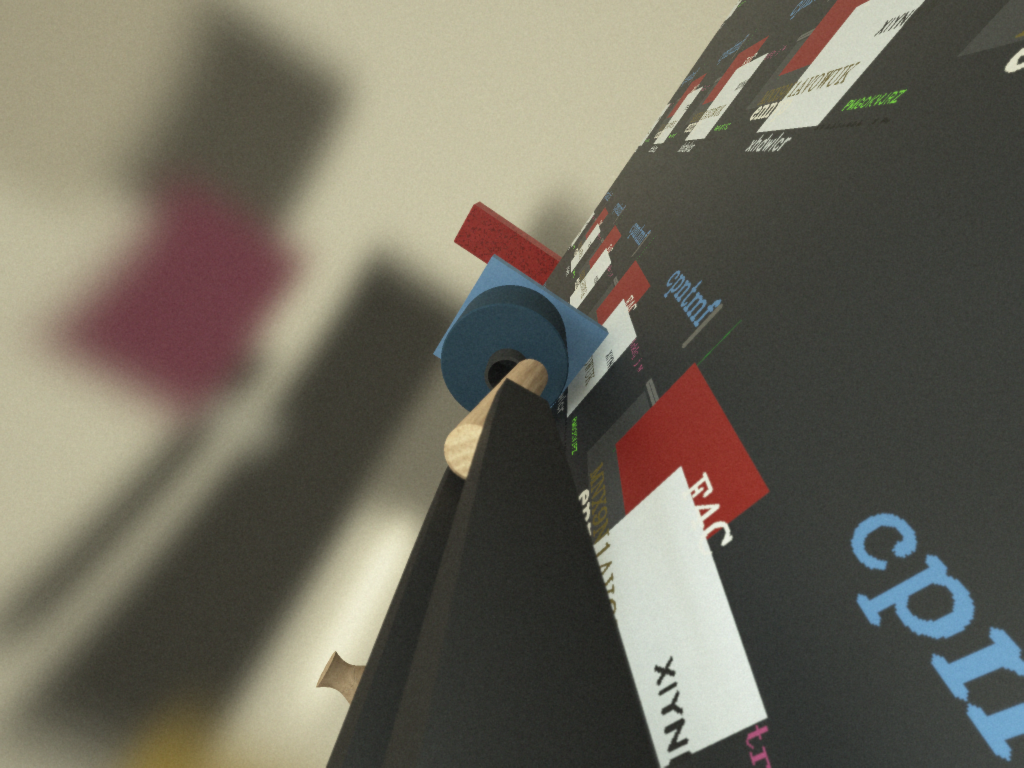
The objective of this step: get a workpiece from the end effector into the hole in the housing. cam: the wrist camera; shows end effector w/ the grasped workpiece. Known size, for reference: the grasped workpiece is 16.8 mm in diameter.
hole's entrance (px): (505, 376)
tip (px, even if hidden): (530, 375)
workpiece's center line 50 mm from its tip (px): (507, 406)
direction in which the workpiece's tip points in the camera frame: [0.21, -0.23, 0.95]
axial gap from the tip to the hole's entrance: 12 mm
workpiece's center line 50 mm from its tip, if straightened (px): (525, 428)
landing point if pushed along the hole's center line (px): (531, 366)
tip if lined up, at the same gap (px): (503, 386)
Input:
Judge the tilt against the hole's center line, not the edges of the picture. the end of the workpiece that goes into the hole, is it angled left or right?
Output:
right
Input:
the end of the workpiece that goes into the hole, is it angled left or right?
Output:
right
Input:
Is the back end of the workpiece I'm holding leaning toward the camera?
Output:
Yes.
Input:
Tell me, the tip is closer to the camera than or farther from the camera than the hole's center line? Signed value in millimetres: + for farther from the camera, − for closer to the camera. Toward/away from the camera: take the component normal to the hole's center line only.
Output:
-8
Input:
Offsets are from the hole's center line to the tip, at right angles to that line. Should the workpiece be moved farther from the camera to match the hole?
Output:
Yes
